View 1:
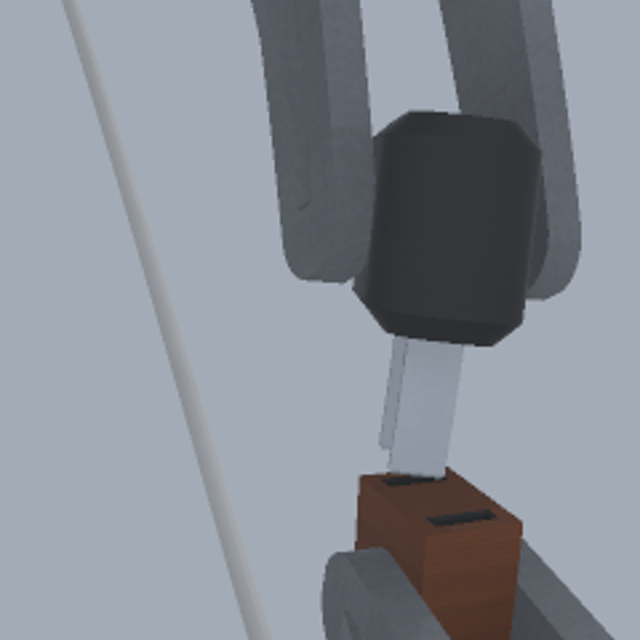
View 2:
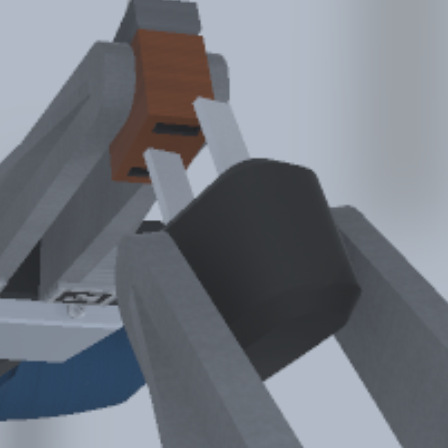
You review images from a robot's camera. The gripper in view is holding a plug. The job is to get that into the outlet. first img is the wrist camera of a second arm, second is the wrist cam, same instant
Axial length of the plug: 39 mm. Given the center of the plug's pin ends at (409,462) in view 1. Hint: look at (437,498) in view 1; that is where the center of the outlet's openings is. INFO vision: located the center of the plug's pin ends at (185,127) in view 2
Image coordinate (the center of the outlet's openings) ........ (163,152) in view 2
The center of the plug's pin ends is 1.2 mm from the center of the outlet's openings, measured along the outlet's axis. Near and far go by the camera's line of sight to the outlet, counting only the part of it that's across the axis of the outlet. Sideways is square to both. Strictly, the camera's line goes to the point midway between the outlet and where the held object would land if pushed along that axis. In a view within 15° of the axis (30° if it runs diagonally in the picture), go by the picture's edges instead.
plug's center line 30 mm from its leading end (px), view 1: (444,203)
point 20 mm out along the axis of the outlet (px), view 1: (447,319)
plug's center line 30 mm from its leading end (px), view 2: (242,301)
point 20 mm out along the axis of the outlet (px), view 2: (176,265)
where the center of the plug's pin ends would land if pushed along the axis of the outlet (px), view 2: (184,120)
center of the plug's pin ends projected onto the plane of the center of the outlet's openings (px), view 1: (409,472)

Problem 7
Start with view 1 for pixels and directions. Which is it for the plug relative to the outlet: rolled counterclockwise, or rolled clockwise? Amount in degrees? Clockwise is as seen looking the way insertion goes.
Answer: clockwise, 18.4°

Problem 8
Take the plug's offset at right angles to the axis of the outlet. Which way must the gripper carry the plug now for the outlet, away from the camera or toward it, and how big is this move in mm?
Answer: Toward the camera, 8.1 mm.

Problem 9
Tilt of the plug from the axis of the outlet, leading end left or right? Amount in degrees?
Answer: left, 5.7°

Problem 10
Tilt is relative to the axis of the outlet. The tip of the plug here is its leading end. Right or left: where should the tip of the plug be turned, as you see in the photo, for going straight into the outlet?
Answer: right

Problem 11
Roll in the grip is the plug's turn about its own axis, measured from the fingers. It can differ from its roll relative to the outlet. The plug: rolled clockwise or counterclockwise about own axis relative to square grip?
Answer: clockwise

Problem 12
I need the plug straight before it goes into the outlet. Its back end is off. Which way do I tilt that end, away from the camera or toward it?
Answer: Toward the camera.

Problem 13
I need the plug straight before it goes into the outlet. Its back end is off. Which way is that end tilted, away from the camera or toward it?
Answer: Away from the camera.
